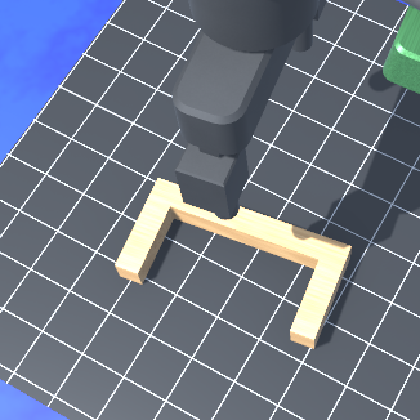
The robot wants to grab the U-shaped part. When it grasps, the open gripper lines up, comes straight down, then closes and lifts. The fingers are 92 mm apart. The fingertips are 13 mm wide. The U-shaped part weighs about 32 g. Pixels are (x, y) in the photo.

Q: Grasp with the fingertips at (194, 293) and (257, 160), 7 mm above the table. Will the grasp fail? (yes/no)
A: no
